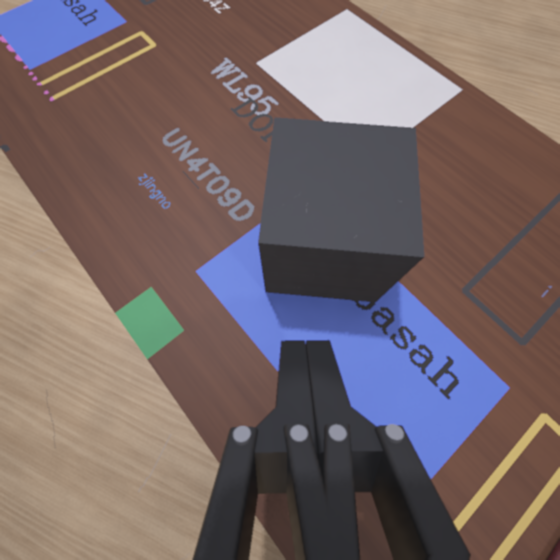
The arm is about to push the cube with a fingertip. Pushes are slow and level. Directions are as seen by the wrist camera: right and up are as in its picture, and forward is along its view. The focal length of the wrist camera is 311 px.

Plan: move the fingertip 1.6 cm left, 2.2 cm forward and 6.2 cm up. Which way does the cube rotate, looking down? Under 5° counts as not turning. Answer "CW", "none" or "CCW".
CW

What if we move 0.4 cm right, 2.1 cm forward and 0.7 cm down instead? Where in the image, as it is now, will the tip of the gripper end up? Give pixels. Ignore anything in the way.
(309, 363)

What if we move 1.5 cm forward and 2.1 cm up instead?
(301, 303)

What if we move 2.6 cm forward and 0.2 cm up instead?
(300, 341)

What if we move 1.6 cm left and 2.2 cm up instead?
(264, 304)
